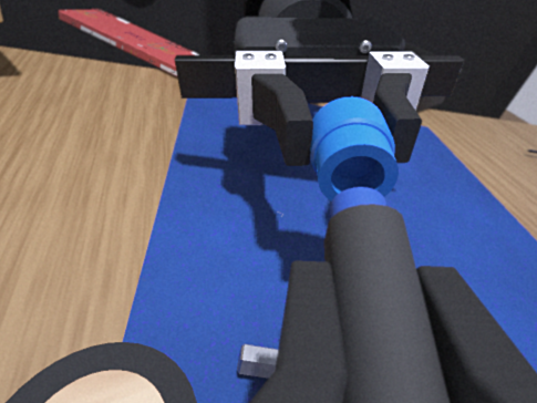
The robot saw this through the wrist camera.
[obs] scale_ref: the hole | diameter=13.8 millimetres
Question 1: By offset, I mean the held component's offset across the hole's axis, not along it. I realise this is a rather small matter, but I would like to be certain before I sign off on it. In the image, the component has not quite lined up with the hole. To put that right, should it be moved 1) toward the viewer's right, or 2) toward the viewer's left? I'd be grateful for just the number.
1
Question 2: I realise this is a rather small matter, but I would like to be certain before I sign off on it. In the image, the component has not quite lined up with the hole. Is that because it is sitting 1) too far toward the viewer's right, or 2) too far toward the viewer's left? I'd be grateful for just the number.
2
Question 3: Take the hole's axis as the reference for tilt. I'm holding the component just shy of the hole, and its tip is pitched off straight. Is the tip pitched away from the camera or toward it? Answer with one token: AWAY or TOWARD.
TOWARD
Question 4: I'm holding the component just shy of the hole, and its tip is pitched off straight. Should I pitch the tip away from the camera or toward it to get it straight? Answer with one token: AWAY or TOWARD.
AWAY
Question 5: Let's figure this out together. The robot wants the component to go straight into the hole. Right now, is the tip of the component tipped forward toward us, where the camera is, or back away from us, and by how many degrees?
Forward toward us, 10 degrees.
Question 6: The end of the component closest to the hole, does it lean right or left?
It leans right.
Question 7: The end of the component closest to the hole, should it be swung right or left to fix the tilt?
It should be swung left.
